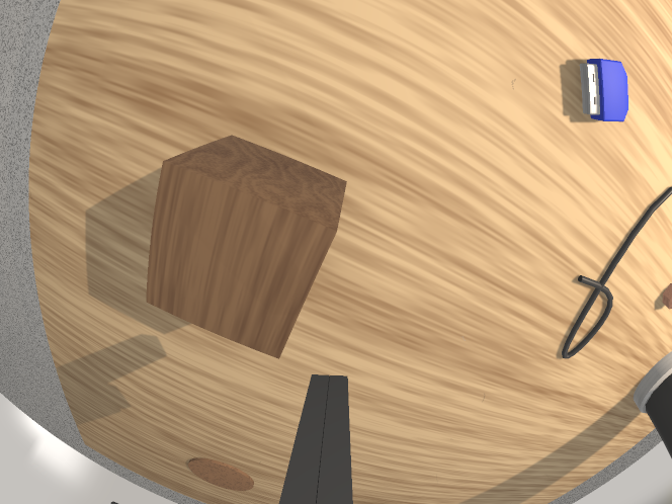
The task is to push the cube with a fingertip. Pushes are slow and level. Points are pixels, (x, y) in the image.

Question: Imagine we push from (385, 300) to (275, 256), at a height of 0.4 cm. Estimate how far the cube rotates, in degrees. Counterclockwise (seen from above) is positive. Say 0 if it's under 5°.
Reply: -25

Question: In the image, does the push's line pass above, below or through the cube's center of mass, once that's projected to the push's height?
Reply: Below it

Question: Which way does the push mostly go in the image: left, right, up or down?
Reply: left
